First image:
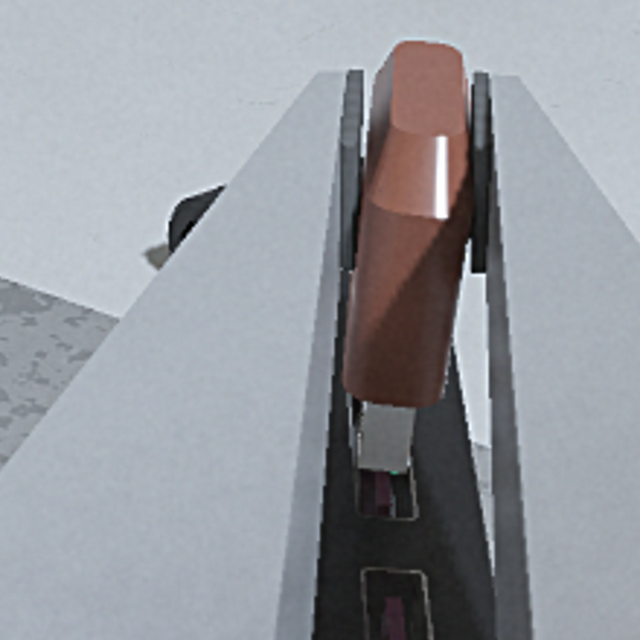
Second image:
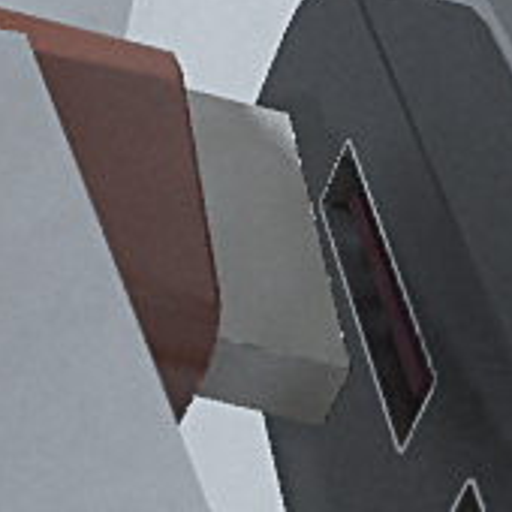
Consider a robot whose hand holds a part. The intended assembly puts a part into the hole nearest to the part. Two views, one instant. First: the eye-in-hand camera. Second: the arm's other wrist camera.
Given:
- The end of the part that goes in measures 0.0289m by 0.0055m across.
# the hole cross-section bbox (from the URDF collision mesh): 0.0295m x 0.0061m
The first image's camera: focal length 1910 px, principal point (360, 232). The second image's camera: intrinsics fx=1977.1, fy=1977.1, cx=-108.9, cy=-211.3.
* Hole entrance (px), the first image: (379, 438)
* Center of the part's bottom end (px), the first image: (384, 397)
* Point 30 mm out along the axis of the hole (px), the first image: (413, 209)
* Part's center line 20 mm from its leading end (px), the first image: (405, 246)
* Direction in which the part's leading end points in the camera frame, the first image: [-0.11, 0.87, 0.48]
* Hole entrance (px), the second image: (372, 283)
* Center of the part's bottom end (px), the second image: (306, 258)
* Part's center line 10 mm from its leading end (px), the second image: (177, 226)
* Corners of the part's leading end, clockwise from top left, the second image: (290, 113), (353, 370), (324, 428), (266, 165)
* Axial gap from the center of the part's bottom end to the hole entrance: 5.0 mm
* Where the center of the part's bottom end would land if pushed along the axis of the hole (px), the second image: (370, 274)
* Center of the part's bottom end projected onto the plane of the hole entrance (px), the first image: (379, 434)
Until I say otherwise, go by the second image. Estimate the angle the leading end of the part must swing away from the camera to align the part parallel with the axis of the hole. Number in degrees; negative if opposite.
0
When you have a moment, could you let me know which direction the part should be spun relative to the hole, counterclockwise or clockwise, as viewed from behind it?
Counterclockwise
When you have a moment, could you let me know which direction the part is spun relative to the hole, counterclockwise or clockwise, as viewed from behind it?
Clockwise
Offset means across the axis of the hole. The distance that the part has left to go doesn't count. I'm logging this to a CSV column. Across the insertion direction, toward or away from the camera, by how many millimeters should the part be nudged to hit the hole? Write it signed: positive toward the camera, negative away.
0.8
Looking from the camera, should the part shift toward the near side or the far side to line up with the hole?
Near side
